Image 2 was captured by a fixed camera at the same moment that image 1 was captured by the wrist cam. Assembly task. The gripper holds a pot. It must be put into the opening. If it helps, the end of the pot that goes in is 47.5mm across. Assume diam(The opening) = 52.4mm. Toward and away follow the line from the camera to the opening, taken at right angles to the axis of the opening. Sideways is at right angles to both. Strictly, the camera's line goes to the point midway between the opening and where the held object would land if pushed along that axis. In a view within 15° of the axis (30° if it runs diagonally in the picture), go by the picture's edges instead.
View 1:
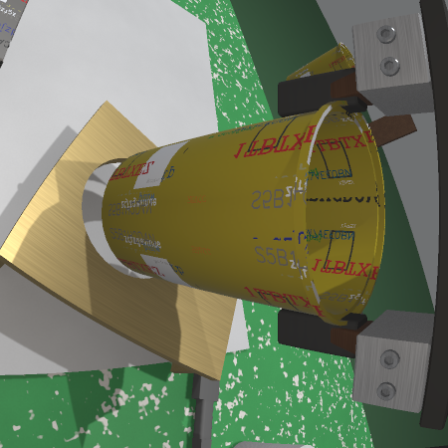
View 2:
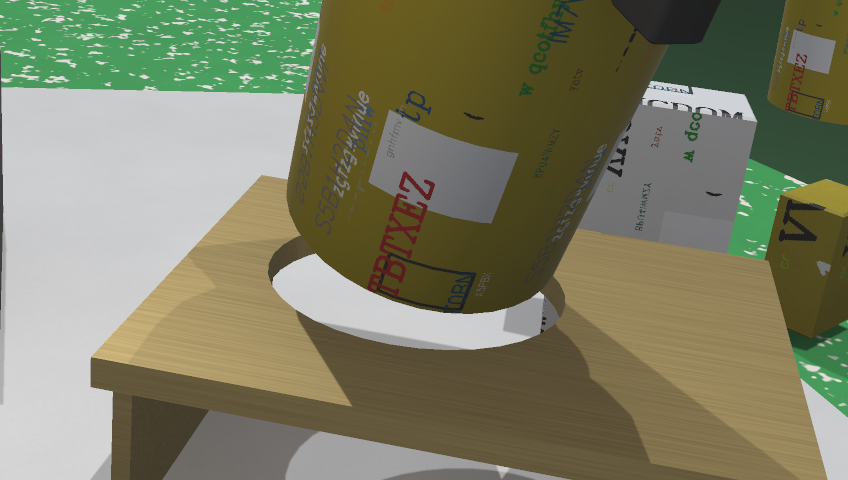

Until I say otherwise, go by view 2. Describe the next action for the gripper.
Swing the pot's rear end 9° left and 16° farther from the camera, pivoting on its leading end. Shift the pot 4.0 mm farther from the camera. Then guide it straight in.
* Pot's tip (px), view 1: (155, 213)
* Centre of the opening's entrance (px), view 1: (138, 215)
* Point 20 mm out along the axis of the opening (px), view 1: (167, 199)
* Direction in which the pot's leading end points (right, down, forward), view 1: [-0.82, 0.00, 0.58]
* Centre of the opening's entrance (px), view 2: (417, 279)
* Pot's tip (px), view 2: (425, 214)
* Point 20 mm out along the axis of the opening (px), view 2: (431, 172)
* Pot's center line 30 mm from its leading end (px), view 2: (476, 65)
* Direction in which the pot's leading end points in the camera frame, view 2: [-0.26, 0.75, 0.61]
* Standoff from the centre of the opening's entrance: 13.8 mm
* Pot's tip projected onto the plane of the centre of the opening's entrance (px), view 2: (416, 288)
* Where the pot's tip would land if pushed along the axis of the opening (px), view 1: (135, 223)
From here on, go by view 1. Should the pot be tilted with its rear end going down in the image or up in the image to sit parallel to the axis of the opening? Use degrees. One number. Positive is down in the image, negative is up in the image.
-17
